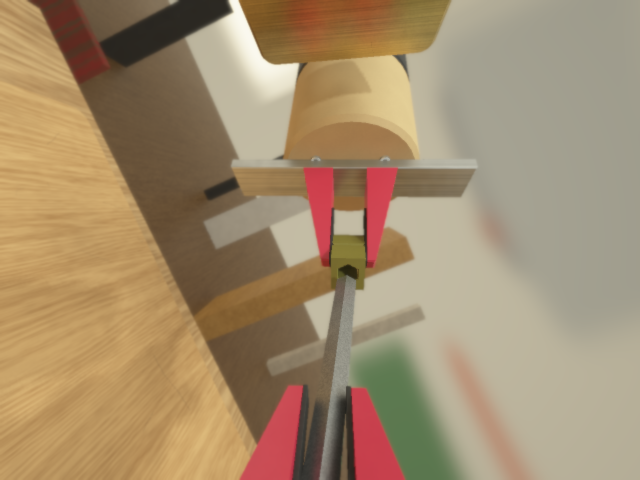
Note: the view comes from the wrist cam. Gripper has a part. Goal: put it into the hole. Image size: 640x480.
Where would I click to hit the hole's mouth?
[347, 274]
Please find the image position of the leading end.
[346, 283]
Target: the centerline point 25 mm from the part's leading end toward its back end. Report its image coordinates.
[341, 326]
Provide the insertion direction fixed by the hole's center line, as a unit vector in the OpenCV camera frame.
[0.09, -0.45, 0.89]
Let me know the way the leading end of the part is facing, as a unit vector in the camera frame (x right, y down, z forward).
[0.15, -0.45, 0.88]
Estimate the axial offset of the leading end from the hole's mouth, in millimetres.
4.4
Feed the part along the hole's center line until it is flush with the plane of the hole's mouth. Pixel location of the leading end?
[346, 277]
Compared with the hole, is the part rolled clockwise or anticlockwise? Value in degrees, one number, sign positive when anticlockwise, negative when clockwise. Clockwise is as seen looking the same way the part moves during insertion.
0
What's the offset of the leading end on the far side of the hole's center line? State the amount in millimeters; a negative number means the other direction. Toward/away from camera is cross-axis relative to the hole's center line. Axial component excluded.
1.5
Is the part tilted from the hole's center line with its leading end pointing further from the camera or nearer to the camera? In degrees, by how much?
0 degrees
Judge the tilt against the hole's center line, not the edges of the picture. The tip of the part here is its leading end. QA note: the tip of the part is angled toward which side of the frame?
Right
